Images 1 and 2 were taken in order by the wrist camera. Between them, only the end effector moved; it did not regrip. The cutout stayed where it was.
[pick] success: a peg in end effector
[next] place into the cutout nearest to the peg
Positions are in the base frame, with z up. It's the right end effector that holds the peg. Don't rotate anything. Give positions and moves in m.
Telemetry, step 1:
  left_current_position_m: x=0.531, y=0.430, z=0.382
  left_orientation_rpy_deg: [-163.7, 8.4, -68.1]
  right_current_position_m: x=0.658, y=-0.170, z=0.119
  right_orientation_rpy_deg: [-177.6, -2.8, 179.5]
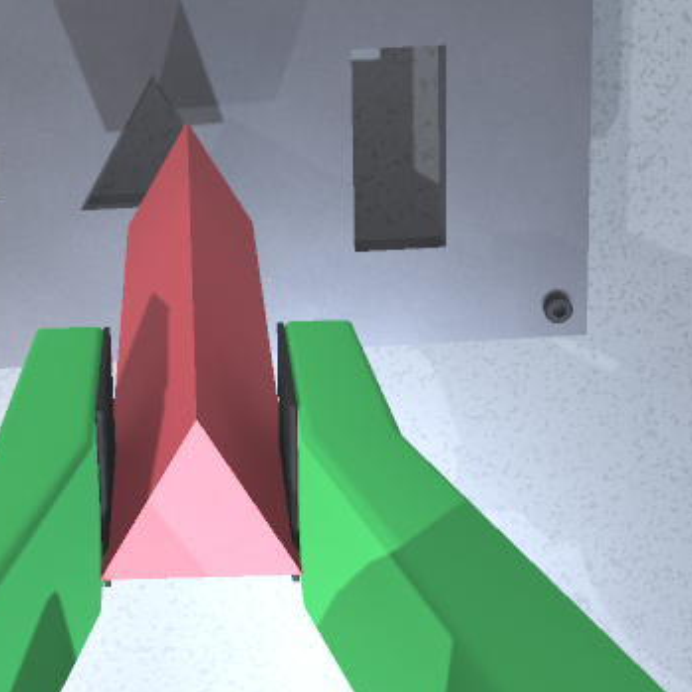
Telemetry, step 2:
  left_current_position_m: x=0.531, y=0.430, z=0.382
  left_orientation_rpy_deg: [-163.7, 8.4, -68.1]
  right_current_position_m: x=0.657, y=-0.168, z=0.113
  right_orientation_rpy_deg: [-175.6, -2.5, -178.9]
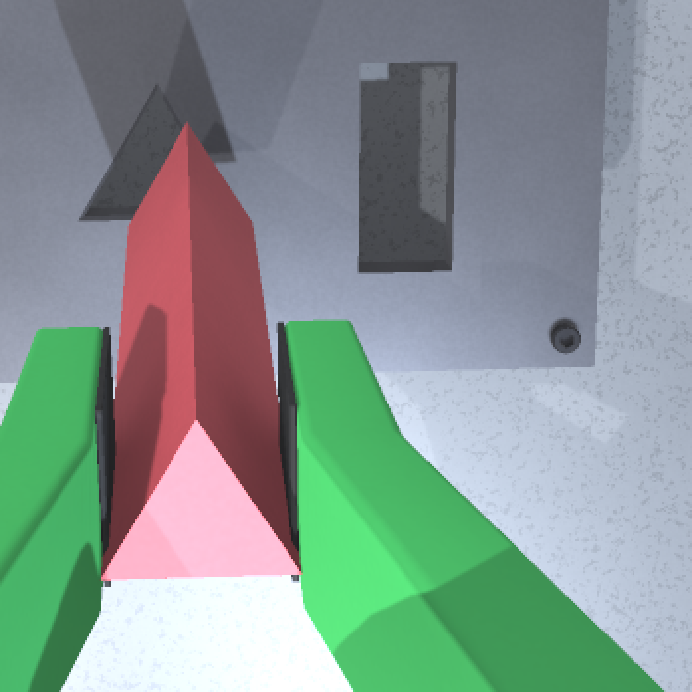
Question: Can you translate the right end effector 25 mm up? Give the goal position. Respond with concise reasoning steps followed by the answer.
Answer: Now at x=0.657, y=-0.168, z=0.113
Move by x=0.000, y=0.000, z=0.025
x: 0.657 + 0.000 = 0.657
y: -0.168 + 0.000 = -0.168
z: 0.113 + 0.025 = 0.138
So: x=0.657, y=-0.168, z=0.138
